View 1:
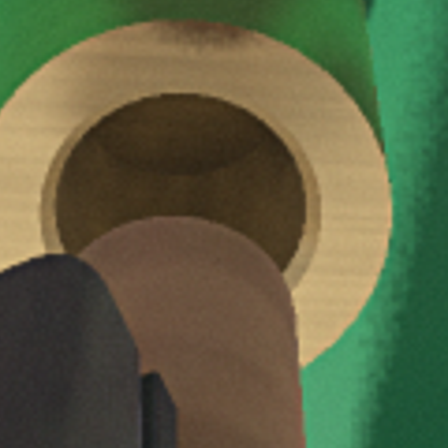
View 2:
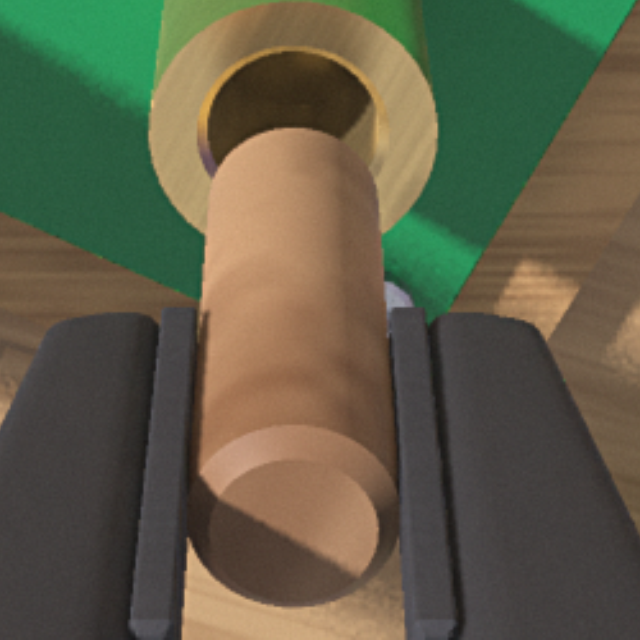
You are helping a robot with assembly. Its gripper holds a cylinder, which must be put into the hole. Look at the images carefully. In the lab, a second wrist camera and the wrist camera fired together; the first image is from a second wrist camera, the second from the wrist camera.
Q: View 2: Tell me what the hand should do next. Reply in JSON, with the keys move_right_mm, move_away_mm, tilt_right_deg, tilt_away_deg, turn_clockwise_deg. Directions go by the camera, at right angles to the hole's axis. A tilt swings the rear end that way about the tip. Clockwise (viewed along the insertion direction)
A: {"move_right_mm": 0.0, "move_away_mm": 0.4, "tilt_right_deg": 0, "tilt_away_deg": 0, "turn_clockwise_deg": 0}
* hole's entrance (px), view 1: (180, 214)
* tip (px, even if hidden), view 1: (172, 315)
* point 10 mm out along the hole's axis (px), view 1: (181, 321)
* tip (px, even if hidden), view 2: (293, 196)
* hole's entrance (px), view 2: (293, 134)
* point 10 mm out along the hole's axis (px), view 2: (293, 208)
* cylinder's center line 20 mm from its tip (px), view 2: (293, 376)
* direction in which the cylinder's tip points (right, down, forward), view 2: [0.00, -0.34, 0.94]
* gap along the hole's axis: 9.1 mm
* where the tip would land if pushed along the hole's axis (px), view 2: (293, 128)
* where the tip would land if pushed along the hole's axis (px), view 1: (172, 218)
